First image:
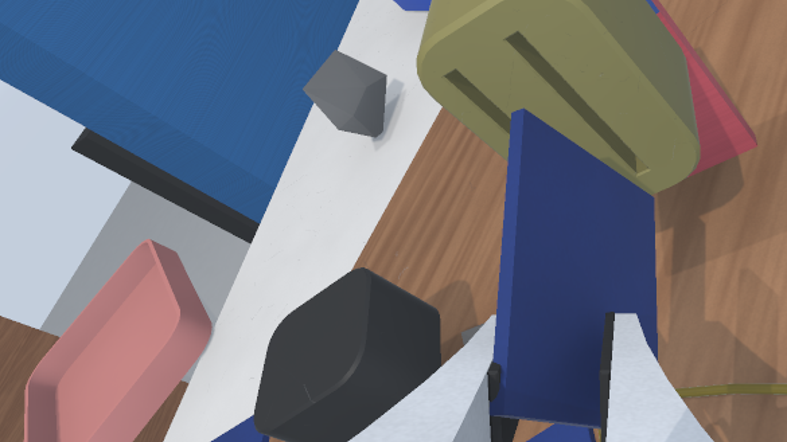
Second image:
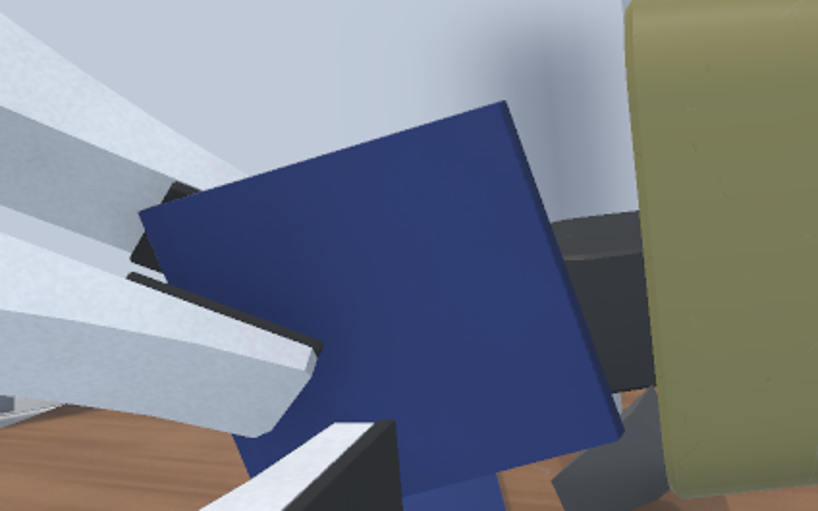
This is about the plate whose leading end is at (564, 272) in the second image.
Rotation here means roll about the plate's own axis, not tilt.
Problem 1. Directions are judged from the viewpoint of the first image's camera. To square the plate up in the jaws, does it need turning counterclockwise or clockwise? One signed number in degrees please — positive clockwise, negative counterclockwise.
31
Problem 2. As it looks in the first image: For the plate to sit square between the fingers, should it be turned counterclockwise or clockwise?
clockwise
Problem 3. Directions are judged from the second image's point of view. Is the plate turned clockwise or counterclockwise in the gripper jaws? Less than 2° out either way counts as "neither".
clockwise
